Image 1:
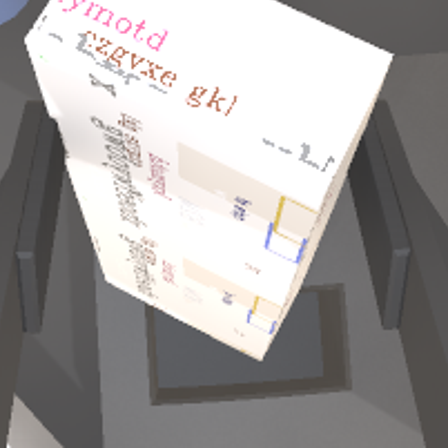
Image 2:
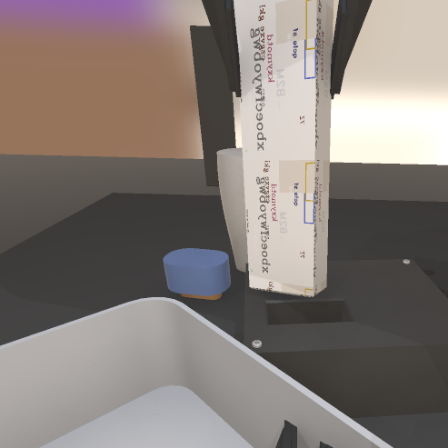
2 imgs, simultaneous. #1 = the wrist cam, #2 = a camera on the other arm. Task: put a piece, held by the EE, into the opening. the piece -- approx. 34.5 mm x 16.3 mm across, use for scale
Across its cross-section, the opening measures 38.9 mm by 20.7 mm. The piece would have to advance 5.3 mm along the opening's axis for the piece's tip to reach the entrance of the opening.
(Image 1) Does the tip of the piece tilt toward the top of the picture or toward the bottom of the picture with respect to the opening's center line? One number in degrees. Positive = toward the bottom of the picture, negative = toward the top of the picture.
11

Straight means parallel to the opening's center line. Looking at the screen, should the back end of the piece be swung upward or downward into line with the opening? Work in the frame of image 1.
downward

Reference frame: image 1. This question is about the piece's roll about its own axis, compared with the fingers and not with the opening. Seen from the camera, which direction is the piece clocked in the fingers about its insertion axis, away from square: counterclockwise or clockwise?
clockwise

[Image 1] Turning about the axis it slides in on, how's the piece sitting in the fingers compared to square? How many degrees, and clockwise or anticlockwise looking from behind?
29 degrees clockwise

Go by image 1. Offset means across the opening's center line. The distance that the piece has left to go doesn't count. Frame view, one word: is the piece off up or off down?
up

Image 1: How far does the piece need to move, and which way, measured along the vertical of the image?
12.0 mm toward the bottom

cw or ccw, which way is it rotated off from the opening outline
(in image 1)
cw

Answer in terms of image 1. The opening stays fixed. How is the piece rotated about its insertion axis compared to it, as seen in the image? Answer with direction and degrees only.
clockwise 32 degrees

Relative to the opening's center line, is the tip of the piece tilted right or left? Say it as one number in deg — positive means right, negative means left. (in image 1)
1
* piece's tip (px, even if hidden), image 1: (202, 287)
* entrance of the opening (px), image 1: (248, 345)
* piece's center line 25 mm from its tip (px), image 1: (203, 259)
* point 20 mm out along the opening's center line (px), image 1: (254, 348)
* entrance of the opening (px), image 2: (308, 310)
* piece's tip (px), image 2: (288, 289)
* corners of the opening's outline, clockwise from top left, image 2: (266, 301), (343, 298), (352, 320), (268, 323)
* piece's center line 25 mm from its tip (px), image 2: (287, 238)
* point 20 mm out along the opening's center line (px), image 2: (309, 272)
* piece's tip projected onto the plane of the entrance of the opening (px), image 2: (288, 298)
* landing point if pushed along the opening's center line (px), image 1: (202, 288)

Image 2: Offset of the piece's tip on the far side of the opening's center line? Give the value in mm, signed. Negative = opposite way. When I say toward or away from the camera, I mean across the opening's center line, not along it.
11.4

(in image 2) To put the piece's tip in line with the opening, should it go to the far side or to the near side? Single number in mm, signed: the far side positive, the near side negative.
-11.4
